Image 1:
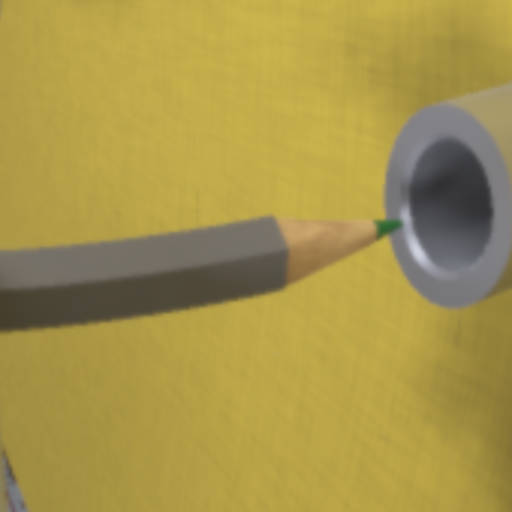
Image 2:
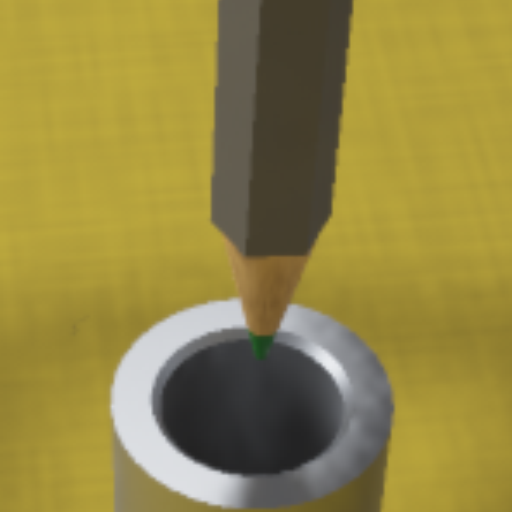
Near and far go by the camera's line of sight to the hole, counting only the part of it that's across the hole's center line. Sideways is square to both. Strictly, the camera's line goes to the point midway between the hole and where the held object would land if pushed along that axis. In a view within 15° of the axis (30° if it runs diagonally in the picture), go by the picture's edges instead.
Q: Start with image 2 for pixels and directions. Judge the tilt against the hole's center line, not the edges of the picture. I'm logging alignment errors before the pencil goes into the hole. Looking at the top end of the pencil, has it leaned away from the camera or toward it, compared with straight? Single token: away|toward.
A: toward
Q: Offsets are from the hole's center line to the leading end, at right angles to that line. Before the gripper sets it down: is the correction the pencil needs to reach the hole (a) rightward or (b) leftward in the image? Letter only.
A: b
